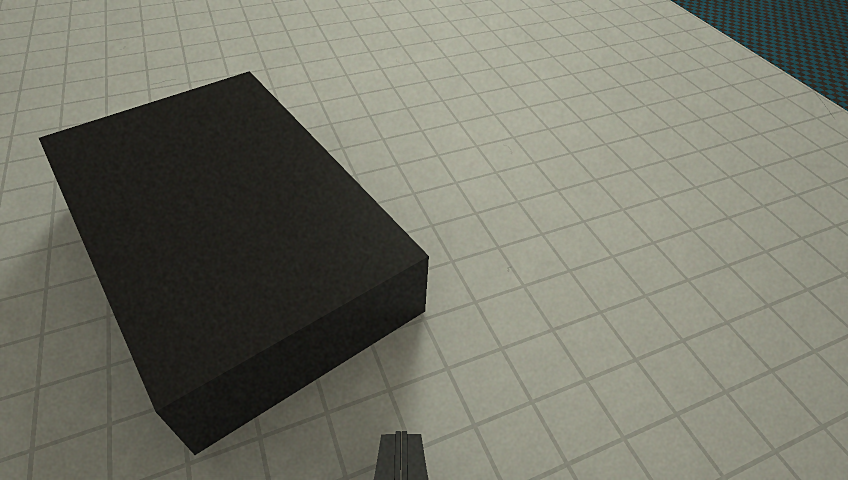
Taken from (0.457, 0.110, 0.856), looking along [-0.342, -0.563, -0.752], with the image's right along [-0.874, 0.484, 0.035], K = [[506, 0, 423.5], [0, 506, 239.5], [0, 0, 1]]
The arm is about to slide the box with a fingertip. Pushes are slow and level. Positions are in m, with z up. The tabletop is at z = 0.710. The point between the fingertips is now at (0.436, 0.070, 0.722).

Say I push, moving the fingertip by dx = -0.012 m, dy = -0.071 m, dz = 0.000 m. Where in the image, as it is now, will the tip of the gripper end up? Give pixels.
(337, 248)

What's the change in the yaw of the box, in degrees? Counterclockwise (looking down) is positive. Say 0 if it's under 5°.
15

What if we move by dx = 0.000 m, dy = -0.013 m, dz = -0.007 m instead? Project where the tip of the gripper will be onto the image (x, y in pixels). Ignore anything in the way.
(380, 418)
